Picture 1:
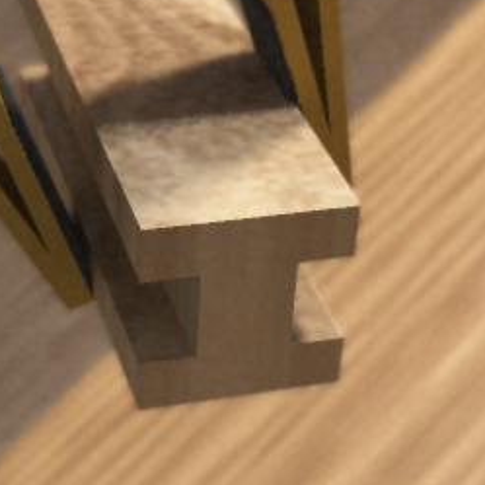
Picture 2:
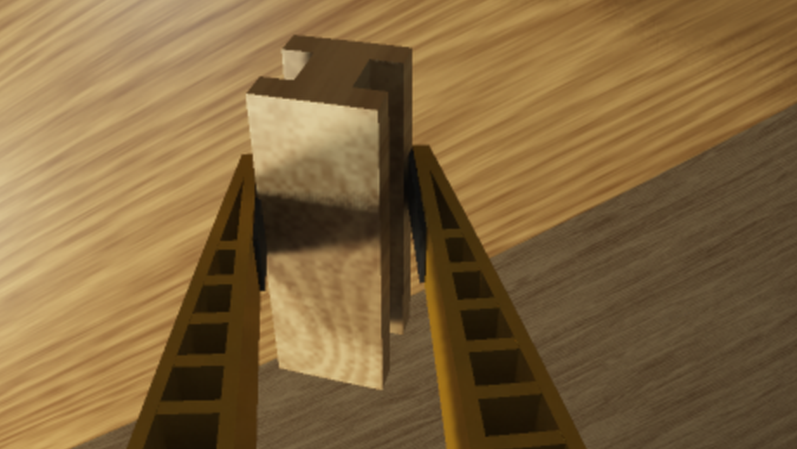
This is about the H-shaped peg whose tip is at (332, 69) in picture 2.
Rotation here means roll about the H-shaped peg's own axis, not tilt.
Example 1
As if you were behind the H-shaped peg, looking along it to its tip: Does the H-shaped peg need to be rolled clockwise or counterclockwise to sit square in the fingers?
Clockwise
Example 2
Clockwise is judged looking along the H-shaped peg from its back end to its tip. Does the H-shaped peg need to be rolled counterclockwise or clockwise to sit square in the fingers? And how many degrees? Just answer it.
20 deg clockwise
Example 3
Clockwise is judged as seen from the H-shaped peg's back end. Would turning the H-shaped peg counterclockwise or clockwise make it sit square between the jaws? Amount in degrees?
20 deg clockwise
